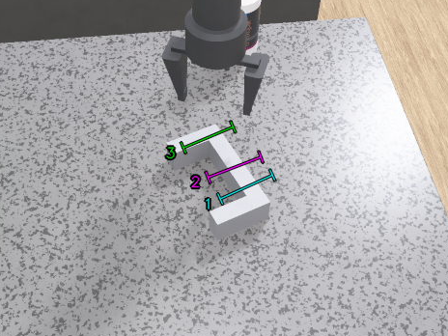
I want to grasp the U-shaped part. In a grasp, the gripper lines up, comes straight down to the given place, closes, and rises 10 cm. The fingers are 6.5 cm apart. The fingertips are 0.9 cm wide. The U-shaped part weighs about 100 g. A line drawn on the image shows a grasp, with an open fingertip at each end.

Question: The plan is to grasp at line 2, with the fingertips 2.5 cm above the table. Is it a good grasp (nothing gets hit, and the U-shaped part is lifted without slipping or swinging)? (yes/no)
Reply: yes
